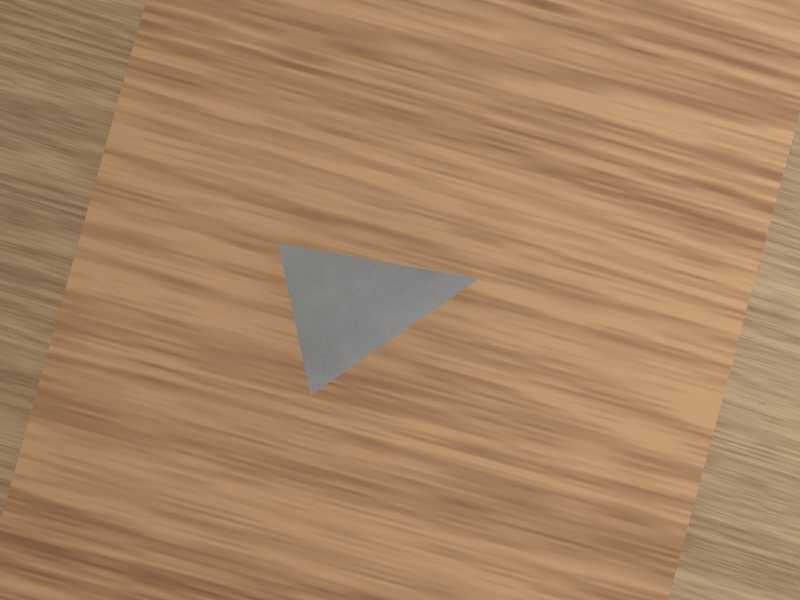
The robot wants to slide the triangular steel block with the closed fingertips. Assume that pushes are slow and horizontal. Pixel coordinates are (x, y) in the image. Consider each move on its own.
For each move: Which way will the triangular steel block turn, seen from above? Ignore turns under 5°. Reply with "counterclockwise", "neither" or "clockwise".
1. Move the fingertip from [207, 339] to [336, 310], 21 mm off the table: neither
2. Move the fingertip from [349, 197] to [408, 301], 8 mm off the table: clockwise
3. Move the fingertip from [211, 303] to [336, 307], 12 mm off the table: neither
